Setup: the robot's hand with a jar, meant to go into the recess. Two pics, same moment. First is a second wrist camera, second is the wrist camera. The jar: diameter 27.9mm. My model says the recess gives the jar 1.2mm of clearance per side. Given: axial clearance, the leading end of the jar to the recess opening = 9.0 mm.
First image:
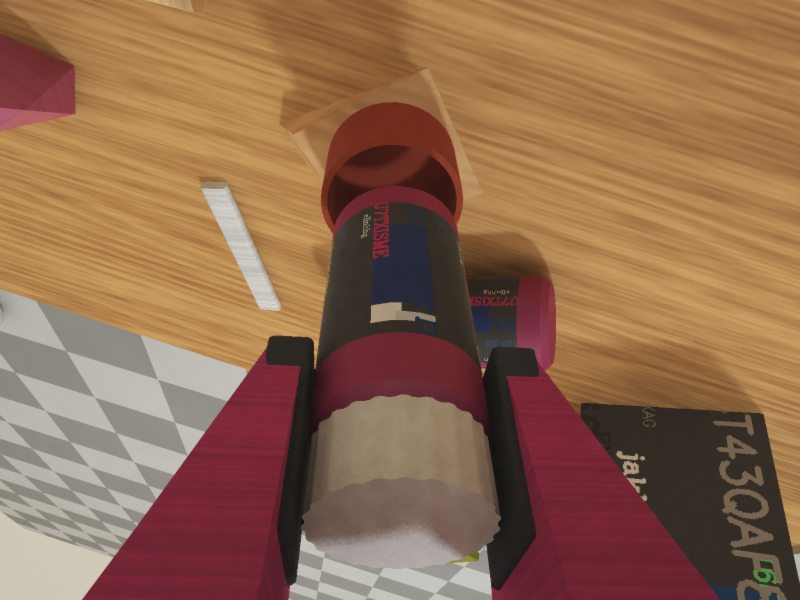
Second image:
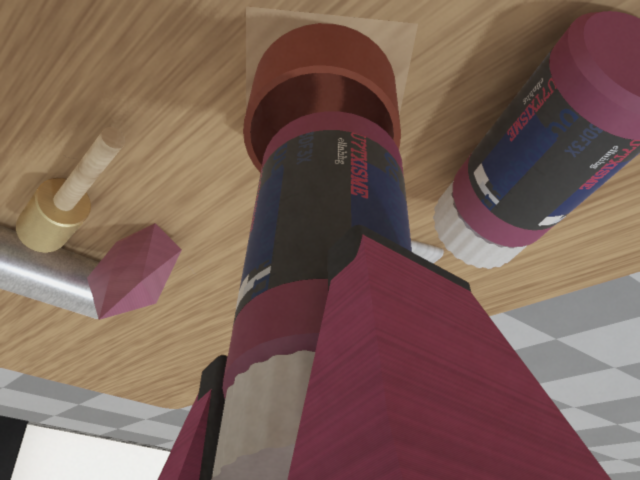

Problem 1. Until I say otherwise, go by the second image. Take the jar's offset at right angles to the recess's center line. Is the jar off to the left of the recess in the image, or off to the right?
It's off to the right.
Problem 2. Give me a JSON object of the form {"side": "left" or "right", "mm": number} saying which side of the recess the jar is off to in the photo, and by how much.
{"side": "right", "mm": 2.5}
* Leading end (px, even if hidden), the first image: (395, 235)
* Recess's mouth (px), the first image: (392, 205)
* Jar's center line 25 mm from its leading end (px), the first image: (396, 312)
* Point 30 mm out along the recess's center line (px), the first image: (393, 288)
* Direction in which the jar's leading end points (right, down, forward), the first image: [-0.01, -0.67, 0.74]
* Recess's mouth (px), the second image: (321, 138)
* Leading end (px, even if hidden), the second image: (332, 166)
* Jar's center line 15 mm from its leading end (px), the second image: (330, 215)
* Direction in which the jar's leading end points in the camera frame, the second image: [0.04, -0.68, 0.73]
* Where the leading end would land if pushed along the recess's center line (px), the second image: (333, 141)
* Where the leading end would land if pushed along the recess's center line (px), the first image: (395, 213)
